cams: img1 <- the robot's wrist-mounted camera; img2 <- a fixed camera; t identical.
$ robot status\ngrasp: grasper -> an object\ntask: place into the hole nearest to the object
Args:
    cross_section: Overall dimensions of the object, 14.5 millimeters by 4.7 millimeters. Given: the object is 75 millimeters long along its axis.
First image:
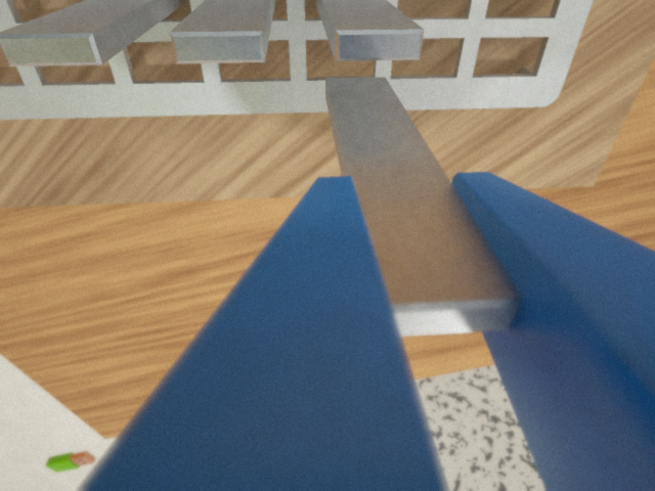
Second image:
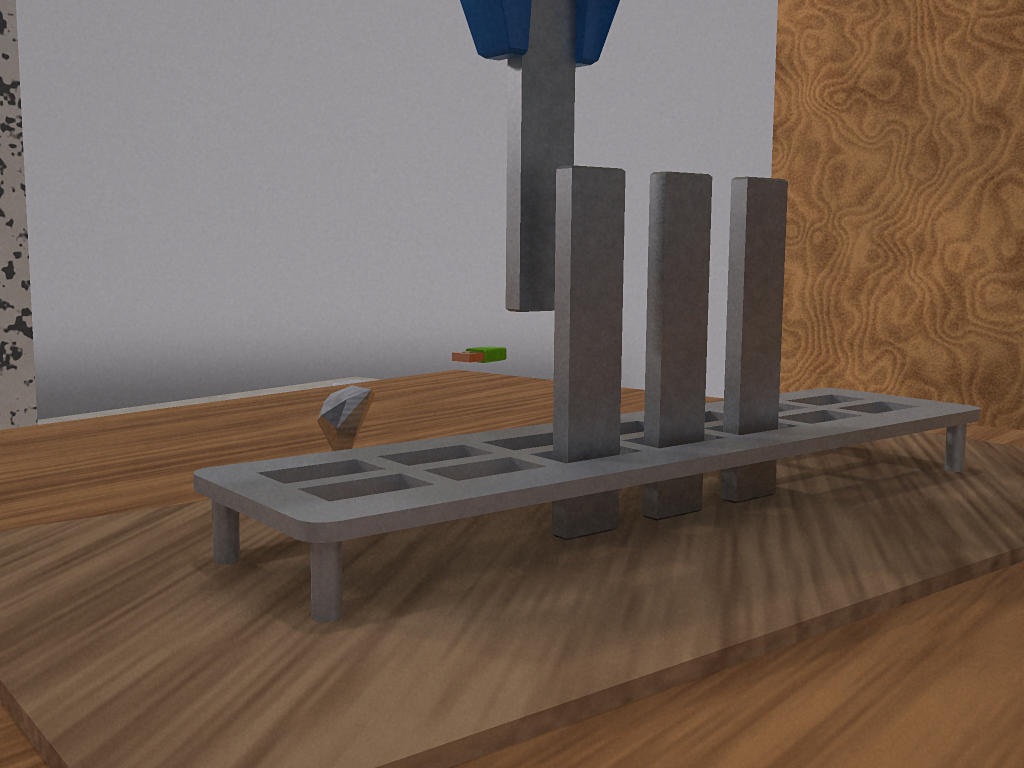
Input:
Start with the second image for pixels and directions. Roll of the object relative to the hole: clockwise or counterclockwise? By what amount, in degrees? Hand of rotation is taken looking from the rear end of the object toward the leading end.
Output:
0°
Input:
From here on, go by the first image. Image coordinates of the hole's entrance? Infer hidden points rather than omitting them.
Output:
(341, 60)
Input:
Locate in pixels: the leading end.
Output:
(354, 86)
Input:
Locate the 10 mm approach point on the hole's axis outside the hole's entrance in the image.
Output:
(344, 69)
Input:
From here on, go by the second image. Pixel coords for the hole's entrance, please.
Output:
(536, 440)
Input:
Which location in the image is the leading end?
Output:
(538, 310)
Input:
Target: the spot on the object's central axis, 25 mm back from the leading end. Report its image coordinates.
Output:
(540, 192)
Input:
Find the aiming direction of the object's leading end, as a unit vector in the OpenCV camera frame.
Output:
[-0.01, 0.99, 0.13]
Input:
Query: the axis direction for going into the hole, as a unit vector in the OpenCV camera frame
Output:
[-0.01, 0.99, 0.13]
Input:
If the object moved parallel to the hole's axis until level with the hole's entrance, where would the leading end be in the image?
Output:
(537, 441)
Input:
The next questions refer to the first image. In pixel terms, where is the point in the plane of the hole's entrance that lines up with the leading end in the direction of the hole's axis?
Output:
(342, 56)
